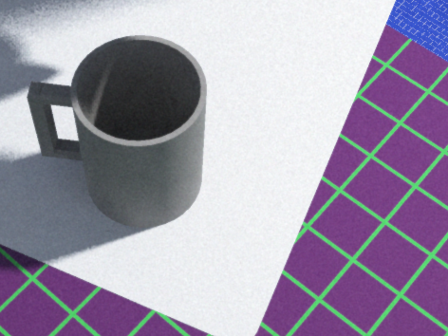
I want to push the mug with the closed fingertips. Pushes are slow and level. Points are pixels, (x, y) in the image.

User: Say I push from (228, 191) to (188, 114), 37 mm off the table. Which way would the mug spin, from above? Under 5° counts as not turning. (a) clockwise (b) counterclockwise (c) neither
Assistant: b
